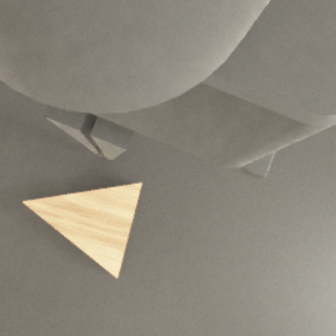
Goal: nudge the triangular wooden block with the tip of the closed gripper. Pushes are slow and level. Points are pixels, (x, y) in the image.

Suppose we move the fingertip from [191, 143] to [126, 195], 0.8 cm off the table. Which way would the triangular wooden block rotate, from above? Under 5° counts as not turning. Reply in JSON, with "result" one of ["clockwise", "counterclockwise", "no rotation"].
{"result": "no rotation"}
